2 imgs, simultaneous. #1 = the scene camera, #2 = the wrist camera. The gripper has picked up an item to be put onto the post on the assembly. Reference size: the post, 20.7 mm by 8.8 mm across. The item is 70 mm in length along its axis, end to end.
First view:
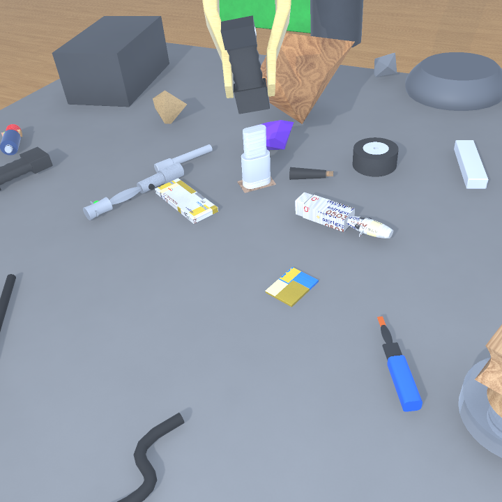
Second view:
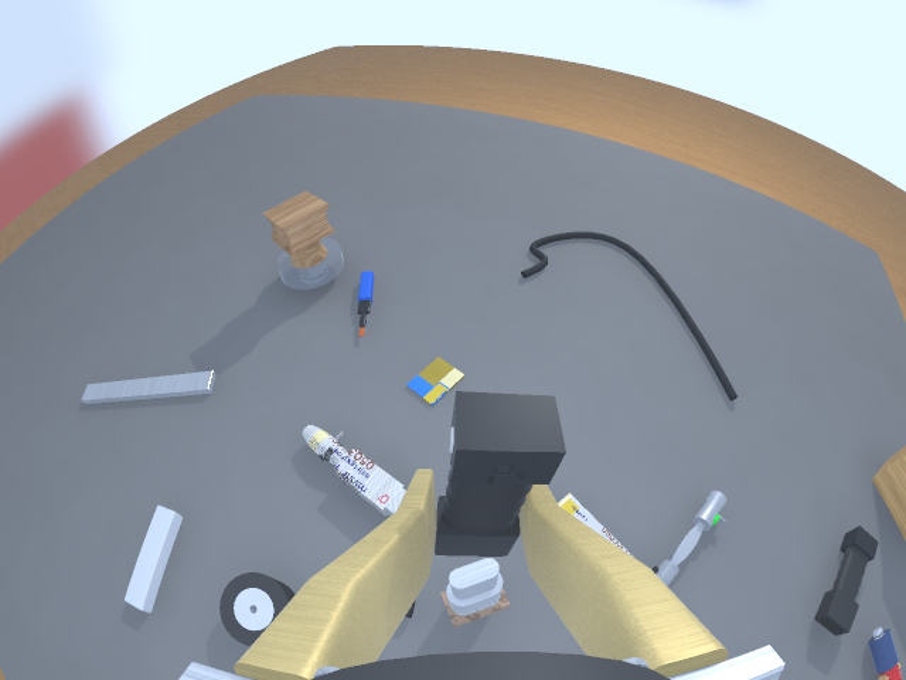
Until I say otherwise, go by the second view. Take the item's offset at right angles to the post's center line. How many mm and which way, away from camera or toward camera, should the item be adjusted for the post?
6.9 mm toward the camera.
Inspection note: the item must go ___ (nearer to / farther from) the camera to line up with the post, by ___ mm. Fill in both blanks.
Nearer to, 6.9 mm
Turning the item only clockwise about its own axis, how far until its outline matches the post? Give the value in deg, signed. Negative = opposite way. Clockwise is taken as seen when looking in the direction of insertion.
-20
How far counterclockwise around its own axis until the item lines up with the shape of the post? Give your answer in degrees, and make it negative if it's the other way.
20
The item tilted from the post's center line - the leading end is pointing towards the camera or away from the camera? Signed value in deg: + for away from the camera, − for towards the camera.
-3
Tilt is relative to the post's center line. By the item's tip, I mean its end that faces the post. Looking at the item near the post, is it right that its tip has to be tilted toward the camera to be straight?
No
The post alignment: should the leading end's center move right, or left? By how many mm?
0.6 mm right
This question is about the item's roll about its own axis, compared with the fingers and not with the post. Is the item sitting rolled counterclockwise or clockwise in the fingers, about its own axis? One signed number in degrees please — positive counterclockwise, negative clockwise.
0
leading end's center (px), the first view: (254, 107)
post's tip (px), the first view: (254, 128)
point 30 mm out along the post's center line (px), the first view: (252, 96)
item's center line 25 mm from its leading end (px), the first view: (248, 79)
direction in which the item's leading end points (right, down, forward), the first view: [0.18, 0.67, 0.72]
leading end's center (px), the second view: (471, 538)
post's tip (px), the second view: (474, 573)
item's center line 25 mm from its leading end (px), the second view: (481, 509)
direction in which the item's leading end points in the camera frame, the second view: [-0.09, 0.74, 0.66]
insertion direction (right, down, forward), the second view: [0.05, 0.71, 0.70]
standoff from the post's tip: 24.5 mm
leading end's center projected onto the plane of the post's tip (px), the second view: (472, 557)
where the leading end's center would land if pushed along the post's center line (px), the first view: (255, 133)
